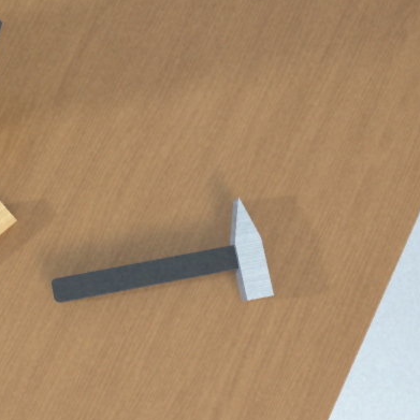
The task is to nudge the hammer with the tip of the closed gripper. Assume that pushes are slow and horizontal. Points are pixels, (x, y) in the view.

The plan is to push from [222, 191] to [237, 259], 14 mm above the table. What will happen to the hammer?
It slides along with almost no turn.
